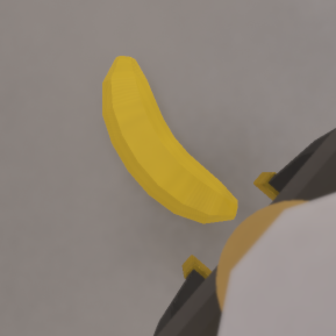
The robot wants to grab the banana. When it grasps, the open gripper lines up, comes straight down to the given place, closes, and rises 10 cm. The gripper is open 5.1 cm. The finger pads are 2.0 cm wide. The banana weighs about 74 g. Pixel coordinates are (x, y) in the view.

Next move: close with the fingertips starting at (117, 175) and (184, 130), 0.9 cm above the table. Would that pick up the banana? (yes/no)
yes
